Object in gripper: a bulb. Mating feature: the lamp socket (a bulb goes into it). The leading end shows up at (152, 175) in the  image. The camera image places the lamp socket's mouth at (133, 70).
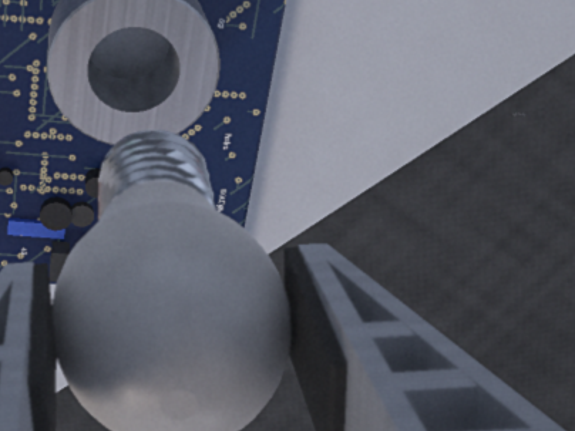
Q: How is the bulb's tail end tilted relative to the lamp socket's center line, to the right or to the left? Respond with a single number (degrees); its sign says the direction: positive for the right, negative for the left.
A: -2
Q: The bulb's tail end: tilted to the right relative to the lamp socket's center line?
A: no
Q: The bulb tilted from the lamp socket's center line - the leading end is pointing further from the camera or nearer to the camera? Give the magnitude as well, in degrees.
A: further, 1 deg
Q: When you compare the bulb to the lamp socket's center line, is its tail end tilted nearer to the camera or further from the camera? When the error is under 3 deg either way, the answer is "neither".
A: neither
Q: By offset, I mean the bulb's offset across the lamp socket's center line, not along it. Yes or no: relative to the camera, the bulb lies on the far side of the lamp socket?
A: Yes
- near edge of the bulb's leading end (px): (144, 128)
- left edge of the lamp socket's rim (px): (88, 78)
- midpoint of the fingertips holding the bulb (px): (167, 299)
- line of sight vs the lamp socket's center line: 23 deg
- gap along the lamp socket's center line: 32 mm
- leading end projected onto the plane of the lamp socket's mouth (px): (134, 76)
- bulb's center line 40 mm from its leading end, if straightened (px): (195, 407)
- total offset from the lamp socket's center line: 1 mm
